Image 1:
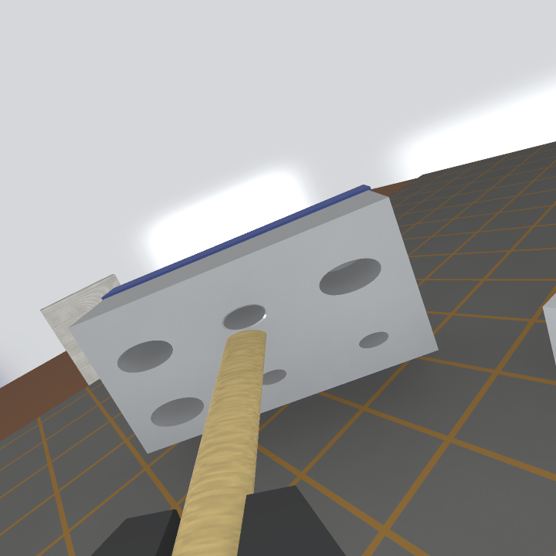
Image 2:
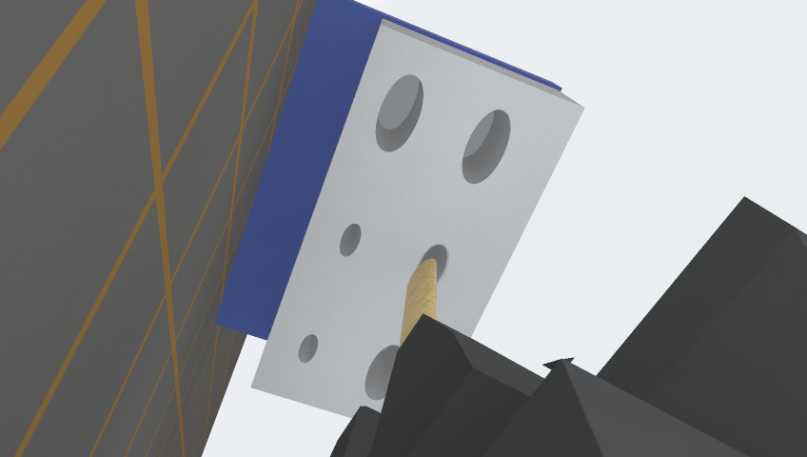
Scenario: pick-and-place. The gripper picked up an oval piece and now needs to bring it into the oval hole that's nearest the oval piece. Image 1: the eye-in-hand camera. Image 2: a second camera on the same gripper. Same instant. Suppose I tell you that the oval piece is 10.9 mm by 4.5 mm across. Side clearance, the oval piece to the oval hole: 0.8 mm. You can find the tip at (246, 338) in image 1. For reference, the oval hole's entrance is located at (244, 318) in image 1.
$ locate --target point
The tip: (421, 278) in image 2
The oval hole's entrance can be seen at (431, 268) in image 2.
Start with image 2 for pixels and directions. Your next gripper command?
Tilt the oval piece's rear end 3.5 degrees right and 5.1 degrees away from the camera, pivoting on its tip. Roll it 8.9 degrees counterclockwise, as seen from its rear end. Move the oval piece 2.5 mm right and 1.3 mm away from the camera. Then guide it straight in.
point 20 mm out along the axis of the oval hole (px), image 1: (236, 352)
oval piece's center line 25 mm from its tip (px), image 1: (235, 404)
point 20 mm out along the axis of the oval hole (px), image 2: (437, 310)
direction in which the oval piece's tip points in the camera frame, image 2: [0.06, -0.29, 0.95]
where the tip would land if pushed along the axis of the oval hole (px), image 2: (420, 264)
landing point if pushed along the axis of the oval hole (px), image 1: (248, 326)
